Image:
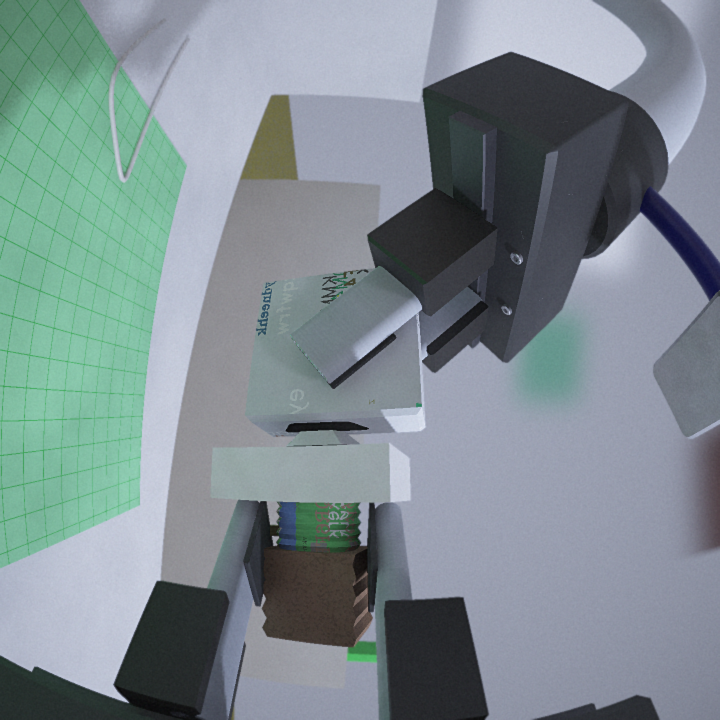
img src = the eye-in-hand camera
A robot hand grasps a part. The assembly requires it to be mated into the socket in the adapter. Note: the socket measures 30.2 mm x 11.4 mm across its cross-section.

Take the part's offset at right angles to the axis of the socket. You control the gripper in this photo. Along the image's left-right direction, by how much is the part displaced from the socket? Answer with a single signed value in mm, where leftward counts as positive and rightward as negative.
+1.3 mm

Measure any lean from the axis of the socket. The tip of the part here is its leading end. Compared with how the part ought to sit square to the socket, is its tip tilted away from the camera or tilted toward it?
Toward it

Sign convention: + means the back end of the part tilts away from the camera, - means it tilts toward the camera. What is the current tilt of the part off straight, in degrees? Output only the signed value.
+6

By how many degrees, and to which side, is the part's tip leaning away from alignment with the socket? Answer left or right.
2 degrees, left

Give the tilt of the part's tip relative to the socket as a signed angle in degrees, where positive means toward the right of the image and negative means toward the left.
-2°

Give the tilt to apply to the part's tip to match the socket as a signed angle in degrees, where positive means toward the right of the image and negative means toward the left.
+2°
